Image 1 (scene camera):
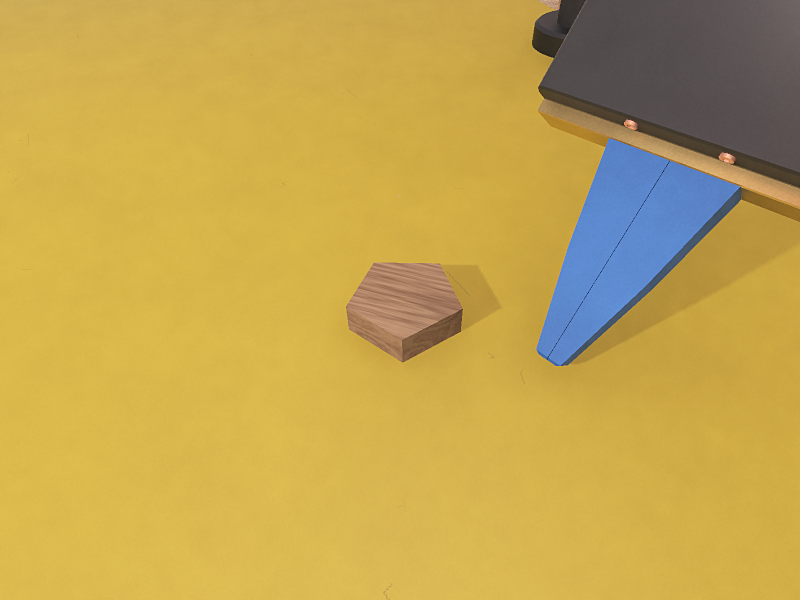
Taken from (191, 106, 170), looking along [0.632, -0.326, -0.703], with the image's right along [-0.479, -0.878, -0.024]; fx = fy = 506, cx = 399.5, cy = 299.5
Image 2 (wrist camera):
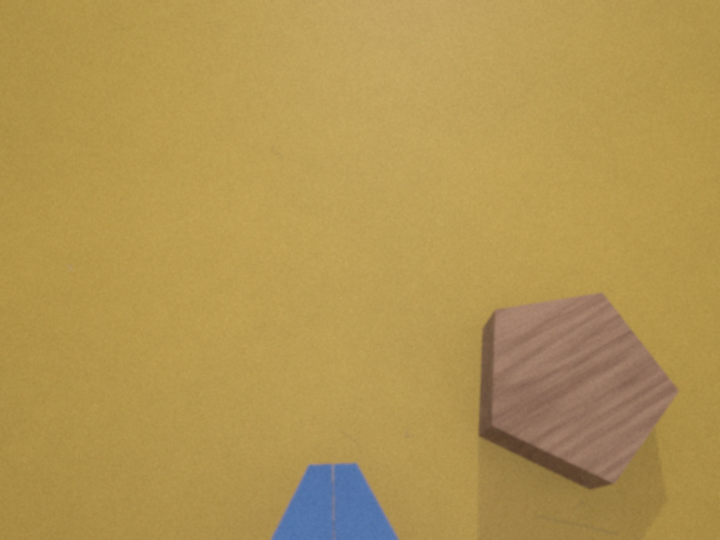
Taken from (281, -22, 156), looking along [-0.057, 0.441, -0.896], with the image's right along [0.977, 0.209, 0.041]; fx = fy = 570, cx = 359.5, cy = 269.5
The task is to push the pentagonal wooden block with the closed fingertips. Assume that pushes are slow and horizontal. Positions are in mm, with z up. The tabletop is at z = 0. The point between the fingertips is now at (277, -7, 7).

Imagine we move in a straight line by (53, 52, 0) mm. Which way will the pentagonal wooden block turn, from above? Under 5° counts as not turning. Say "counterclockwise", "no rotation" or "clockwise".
clockwise

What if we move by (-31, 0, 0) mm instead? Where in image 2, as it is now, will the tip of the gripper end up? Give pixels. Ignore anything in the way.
(211, 449)

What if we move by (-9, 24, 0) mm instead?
(320, 378)
